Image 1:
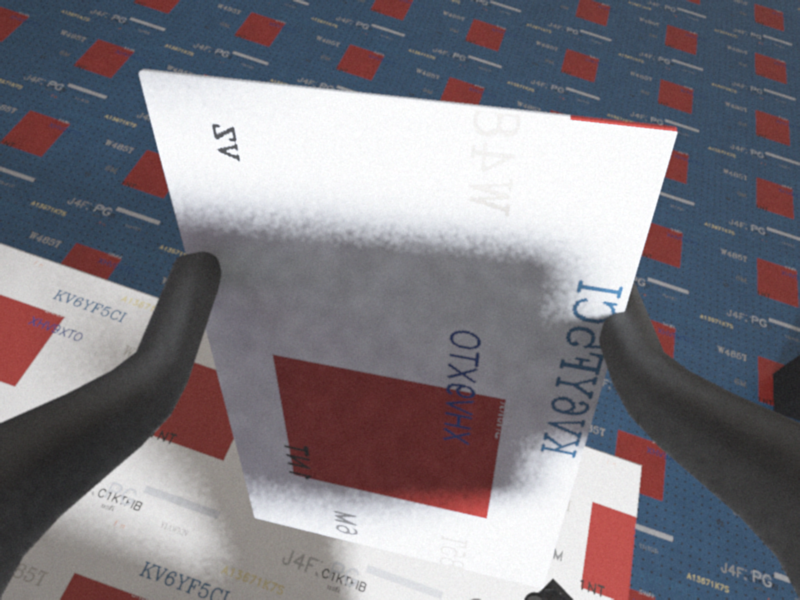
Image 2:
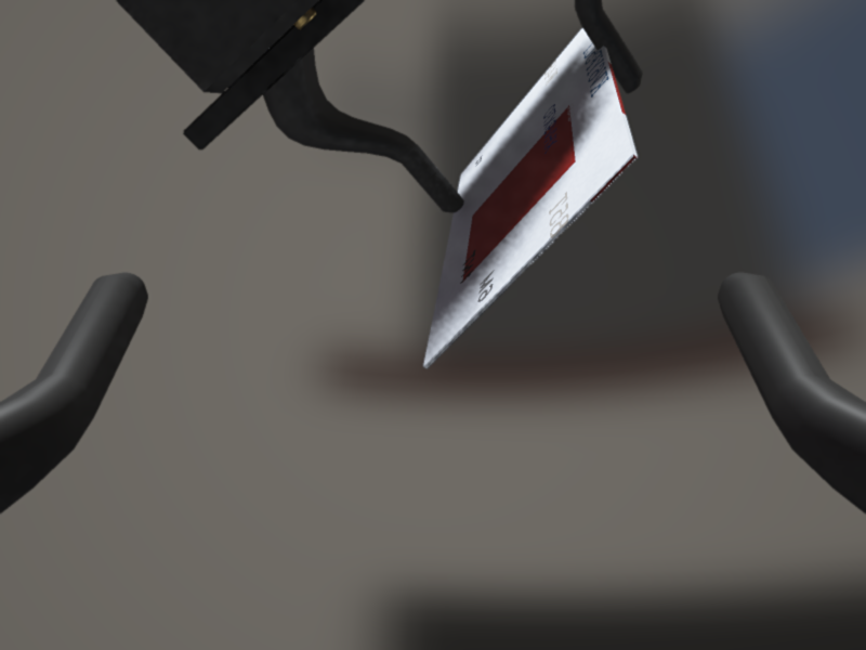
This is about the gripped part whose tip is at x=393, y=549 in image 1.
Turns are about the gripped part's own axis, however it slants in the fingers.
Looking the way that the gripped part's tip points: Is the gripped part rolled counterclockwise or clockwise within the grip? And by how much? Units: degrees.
Clockwise, 15°
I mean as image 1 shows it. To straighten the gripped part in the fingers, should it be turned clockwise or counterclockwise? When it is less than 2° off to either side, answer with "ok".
Counterclockwise
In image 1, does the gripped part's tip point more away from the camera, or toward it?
Away
